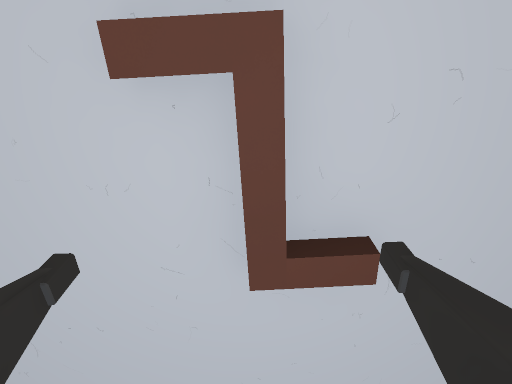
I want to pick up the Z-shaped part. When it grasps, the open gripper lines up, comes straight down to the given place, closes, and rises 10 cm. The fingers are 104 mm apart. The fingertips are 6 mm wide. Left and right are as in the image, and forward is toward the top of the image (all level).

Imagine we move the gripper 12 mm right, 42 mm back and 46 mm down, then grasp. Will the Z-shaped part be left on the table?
Yes.

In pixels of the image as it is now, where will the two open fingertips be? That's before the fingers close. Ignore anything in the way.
(163, 272) and (356, 266)

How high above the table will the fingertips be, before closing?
10 mm

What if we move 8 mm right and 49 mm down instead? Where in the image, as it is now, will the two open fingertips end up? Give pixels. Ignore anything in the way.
(145, 200) and (356, 192)

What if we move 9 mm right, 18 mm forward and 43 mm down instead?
(137, 169) and (369, 161)

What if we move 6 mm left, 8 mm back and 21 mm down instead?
(93, 247) and (342, 238)

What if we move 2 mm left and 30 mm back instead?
(92, 325) and (362, 315)
